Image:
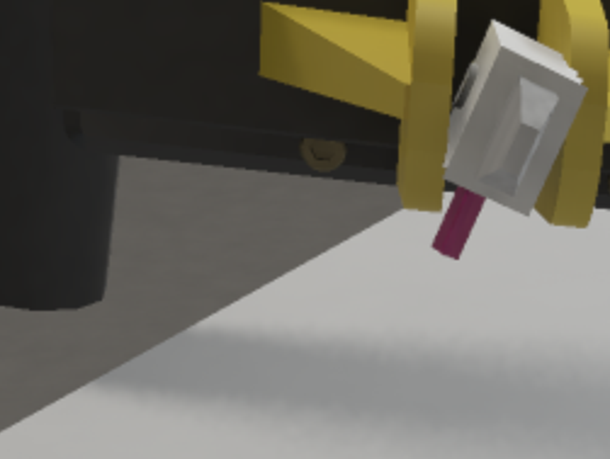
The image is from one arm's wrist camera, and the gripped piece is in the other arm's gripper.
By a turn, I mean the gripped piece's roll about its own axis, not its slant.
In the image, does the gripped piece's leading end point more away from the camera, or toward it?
toward

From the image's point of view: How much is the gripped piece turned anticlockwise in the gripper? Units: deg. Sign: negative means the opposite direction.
-19
